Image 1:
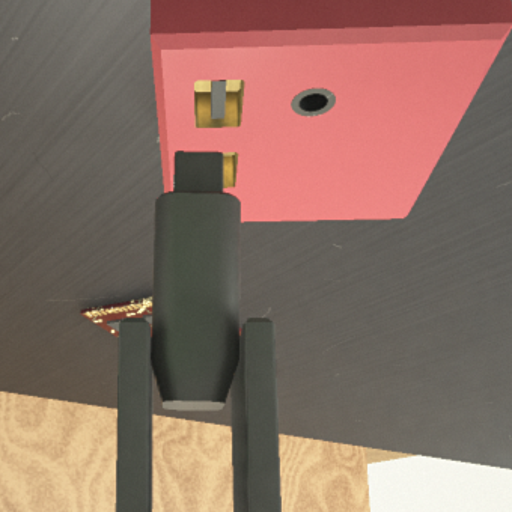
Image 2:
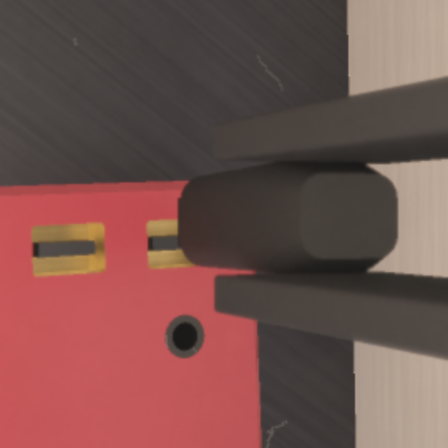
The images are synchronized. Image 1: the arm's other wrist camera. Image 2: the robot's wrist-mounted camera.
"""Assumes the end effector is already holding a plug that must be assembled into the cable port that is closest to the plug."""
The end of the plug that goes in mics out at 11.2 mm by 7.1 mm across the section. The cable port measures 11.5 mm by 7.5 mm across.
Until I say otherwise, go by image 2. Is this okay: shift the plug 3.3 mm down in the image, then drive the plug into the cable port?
Not yet. Tilt the plug's tail end 7 degrees away from the camera, pivoting on its leading end. Twist it 2 degrees counterclockwise, as seen from its tail end. Then make that move, and push it straight in.
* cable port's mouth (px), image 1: (218, 105)
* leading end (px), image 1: (197, 167)
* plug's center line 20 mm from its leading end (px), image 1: (195, 296)
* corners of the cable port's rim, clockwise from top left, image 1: (194, 80), (245, 79), (240, 127), (194, 128)
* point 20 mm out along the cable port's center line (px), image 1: (220, 222)
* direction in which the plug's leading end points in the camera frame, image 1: [0.02, -0.99, 0.13]
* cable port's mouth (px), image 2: (181, 243)
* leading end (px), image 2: (213, 222)
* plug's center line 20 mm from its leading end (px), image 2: (277, 219)
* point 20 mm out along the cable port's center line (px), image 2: (250, 247)
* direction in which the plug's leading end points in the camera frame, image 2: [-0.19, 0.03, 0.98]
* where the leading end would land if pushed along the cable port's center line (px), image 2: (179, 221)
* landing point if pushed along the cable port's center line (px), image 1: (197, 106)
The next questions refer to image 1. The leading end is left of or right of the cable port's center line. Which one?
left
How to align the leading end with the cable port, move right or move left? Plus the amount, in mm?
3.3 mm right
